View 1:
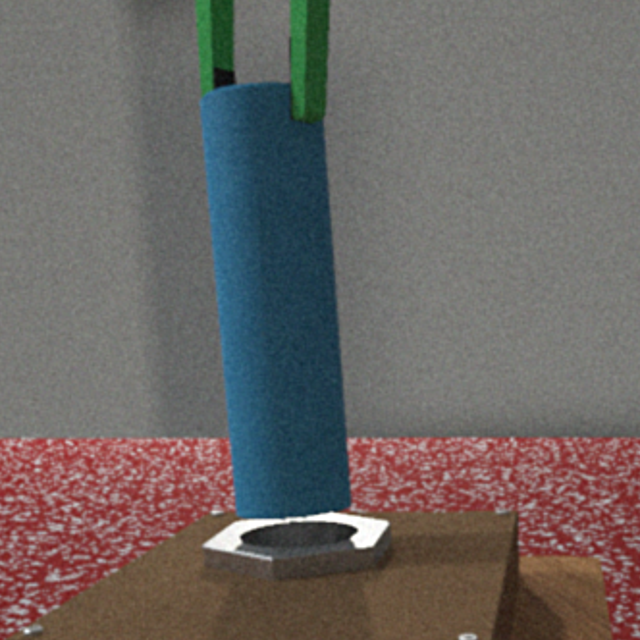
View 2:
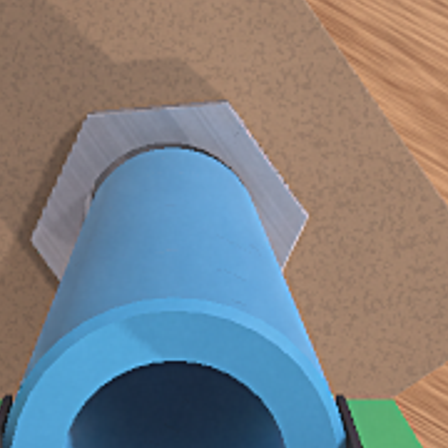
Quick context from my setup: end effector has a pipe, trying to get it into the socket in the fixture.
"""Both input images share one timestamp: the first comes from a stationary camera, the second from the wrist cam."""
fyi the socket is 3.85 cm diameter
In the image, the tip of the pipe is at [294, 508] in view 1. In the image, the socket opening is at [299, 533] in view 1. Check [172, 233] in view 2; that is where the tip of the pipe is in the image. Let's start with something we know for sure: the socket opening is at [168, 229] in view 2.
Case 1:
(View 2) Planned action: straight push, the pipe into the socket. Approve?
Not yet. Move the pipe 1 mm left and 1 mm toward the bottom of the picture. Then push it straight in.
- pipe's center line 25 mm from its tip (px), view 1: [287, 430]
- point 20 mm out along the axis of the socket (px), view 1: [295, 471]
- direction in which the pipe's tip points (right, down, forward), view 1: [0.07, 0.99, 0.13]
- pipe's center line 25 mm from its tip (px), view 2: [172, 259]
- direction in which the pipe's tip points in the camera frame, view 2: [0.00, -0.10, 0.99]
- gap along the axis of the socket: 8 mm
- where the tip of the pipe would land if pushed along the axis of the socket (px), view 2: [173, 226]
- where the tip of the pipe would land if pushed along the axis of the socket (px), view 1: [295, 533]
